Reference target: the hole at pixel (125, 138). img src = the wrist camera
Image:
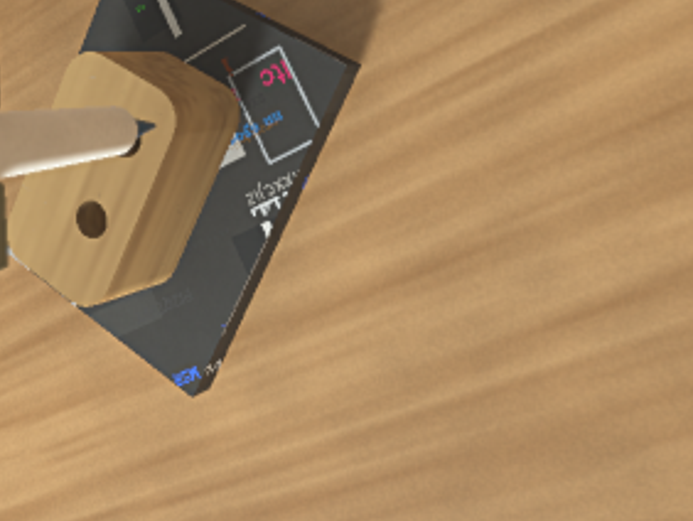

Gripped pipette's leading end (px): (153, 125)
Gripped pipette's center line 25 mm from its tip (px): (115, 130)
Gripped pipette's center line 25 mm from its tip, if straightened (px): (74, 134)
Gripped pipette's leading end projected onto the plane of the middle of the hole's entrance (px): (166, 124)
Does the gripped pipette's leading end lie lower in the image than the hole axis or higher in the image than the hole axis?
Higher
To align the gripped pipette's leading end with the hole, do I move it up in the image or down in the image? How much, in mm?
1.7 mm down
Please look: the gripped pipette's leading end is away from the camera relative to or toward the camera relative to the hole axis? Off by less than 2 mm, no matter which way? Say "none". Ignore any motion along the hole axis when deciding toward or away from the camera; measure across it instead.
Toward
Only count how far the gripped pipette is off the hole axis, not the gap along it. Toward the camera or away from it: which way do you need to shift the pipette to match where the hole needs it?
Away
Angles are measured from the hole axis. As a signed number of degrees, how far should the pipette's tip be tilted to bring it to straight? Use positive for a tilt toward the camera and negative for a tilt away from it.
+18.0°
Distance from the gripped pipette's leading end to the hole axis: 10.1 mm
